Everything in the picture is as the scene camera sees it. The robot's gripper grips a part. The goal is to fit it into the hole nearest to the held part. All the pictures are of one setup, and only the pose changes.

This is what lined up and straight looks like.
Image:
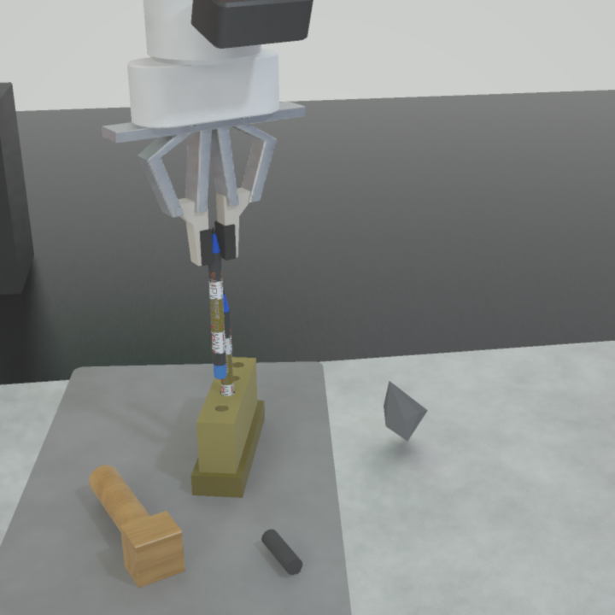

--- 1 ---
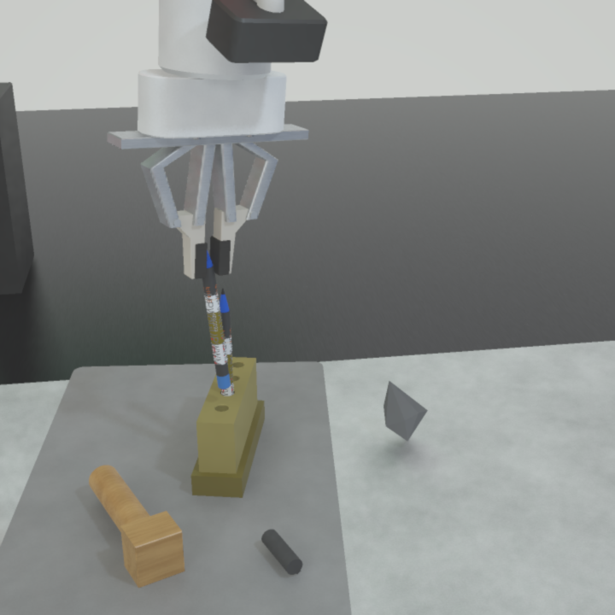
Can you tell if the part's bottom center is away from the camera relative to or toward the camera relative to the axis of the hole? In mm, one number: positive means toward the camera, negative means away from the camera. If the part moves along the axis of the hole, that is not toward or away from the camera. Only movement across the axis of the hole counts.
-3
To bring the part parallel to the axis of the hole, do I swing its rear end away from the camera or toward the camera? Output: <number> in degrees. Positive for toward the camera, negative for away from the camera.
-2
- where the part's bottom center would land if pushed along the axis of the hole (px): (225, 405)
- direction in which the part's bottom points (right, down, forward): [0.09, 0.90, 0.44]

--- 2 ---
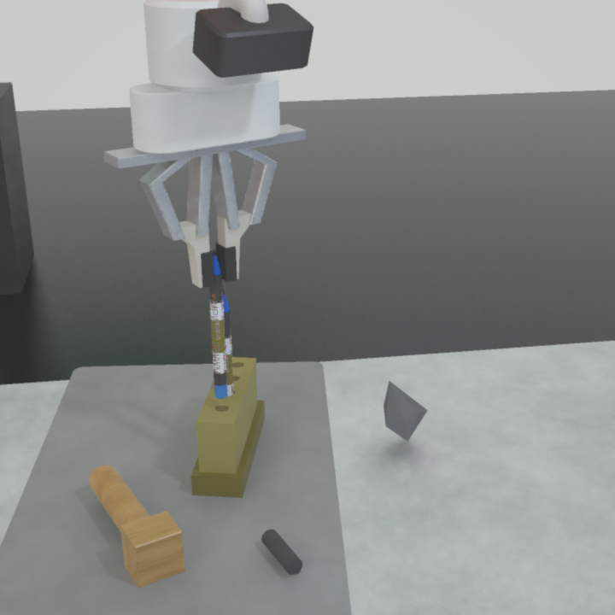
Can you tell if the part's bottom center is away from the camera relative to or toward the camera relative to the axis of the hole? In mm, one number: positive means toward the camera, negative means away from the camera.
0
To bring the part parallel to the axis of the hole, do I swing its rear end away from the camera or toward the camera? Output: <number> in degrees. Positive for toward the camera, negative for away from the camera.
0
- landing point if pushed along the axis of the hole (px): (221, 407)
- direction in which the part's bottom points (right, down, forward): [0.01, 0.92, 0.39]

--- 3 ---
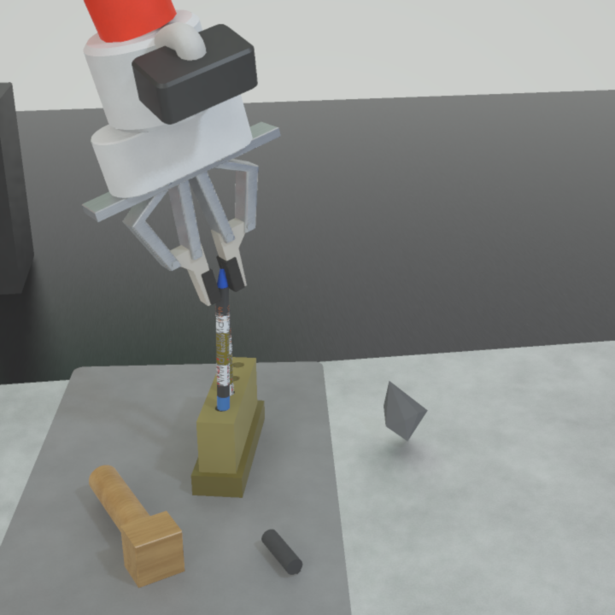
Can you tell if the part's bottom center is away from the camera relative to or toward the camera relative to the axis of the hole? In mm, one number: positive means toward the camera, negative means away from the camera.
+2
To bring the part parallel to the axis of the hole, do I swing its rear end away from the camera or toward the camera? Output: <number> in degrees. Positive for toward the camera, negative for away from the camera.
0
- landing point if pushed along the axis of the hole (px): (223, 409)
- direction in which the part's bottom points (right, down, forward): [-0.02, 0.92, 0.39]

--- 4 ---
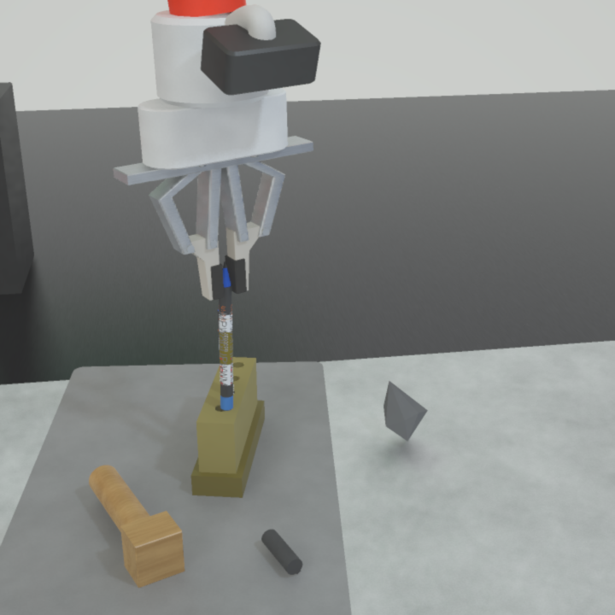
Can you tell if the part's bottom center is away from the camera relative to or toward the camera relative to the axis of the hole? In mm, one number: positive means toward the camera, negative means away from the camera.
+2
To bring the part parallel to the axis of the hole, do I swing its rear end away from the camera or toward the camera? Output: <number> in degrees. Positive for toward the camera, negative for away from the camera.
+1
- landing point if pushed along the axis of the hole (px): (227, 408)
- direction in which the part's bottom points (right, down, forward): [-0.02, 0.93, 0.38]

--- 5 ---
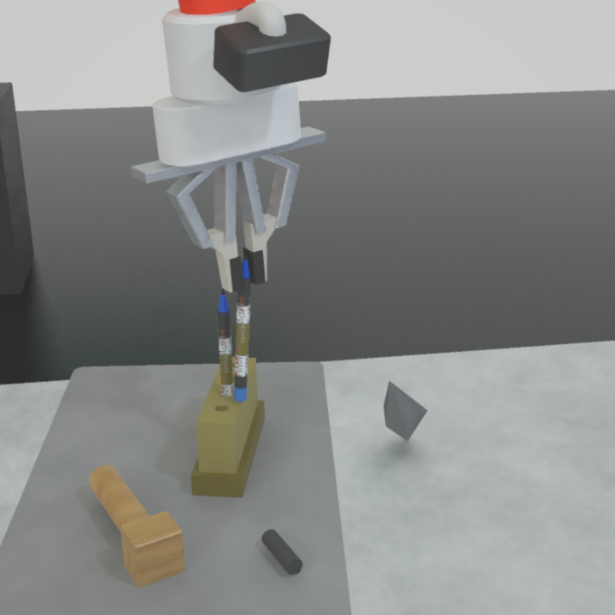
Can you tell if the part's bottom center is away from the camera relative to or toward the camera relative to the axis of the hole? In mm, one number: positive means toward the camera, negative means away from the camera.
-6
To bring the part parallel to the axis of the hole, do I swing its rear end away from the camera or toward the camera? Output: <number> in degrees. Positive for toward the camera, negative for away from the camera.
+2
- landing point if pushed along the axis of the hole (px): (240, 402)
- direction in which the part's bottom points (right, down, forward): [-0.06, 0.93, 0.35]

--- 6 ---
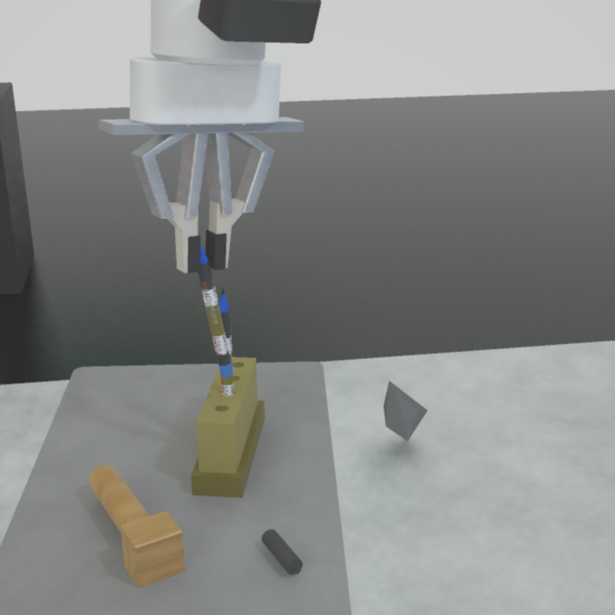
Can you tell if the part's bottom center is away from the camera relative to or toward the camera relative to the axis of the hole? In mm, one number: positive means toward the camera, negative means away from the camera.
-2
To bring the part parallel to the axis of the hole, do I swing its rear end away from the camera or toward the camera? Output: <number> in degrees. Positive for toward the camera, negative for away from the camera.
-10
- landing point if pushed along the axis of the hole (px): (228, 405)
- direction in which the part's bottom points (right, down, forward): [0.13, 0.83, 0.55]

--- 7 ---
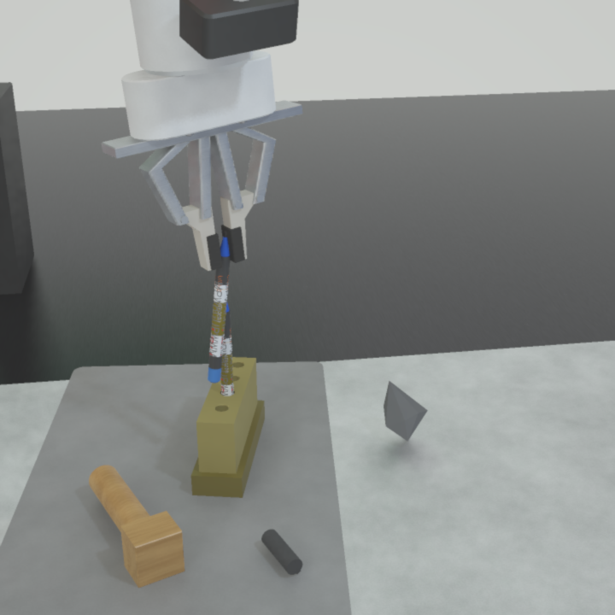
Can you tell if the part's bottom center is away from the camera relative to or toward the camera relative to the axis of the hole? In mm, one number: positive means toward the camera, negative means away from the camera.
-3
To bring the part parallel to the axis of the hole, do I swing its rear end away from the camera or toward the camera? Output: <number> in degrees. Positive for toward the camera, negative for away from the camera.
+2
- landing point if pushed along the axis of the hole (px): (215, 406)
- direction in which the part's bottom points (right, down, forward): [-0.11, 0.93, 0.35]
